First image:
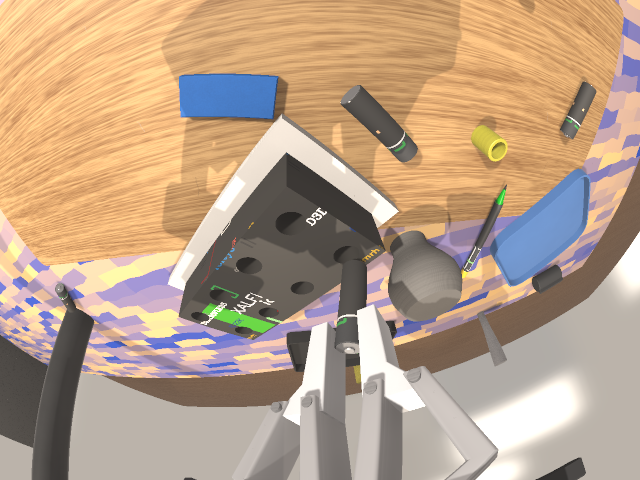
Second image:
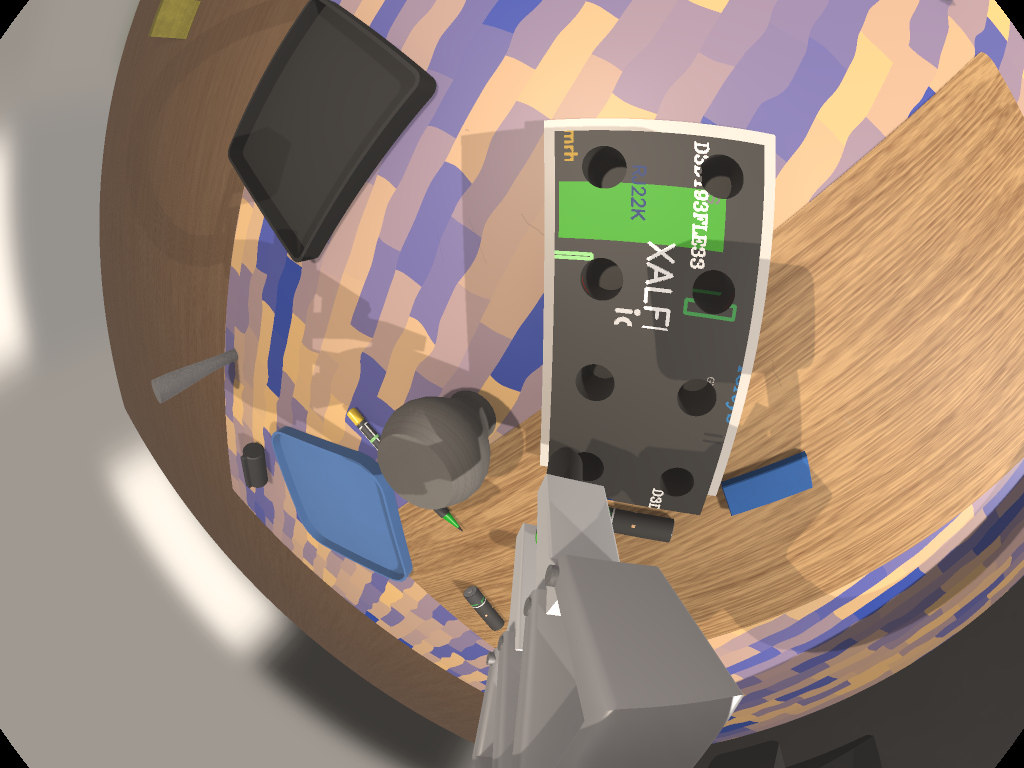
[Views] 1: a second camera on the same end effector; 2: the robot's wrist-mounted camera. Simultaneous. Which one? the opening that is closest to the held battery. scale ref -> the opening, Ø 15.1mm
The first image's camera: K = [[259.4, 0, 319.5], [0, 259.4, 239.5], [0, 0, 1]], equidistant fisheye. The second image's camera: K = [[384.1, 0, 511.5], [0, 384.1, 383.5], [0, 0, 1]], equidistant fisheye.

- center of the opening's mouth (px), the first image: [346, 255]
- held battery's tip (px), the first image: [354, 267]
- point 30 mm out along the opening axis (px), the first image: [357, 300]
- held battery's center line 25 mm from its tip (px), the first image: [352, 304]
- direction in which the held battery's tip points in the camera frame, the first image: [0.13, -0.68, 0.72]
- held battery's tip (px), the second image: [565, 463]
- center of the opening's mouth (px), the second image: [586, 466]
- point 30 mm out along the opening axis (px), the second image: [569, 512]
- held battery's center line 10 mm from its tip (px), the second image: [564, 475]
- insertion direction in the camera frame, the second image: [0.36, -0.39, 0.85]
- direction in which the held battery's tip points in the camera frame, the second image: [0.16, -0.29, 0.94]
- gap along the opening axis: 3.8 mm
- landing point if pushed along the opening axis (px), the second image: [567, 458]
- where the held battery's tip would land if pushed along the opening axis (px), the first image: [353, 262]
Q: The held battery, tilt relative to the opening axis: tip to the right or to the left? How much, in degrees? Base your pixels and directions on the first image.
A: right, 13 deg
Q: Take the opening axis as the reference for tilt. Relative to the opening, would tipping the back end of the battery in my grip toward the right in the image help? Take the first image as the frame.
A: Yes
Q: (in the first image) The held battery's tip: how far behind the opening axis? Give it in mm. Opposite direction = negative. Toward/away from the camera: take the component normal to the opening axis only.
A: 8.4
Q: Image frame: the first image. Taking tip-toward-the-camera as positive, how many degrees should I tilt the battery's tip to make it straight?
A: 6 degrees
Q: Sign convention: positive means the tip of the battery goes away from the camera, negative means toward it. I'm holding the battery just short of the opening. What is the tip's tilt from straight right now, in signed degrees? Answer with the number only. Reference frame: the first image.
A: 6
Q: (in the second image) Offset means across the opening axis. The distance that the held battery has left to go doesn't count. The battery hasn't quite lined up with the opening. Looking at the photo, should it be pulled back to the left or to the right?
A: It should be pulled back to the right.
